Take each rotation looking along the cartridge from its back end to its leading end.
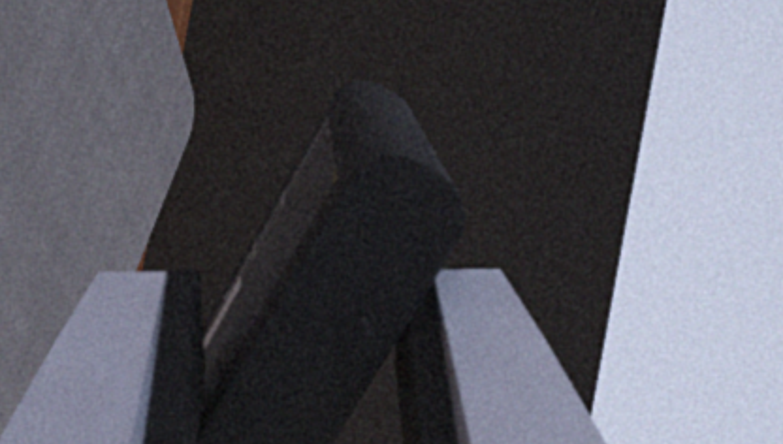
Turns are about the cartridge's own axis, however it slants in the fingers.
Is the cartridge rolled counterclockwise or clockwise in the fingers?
Clockwise
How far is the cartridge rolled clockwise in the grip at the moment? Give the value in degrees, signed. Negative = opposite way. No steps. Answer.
30
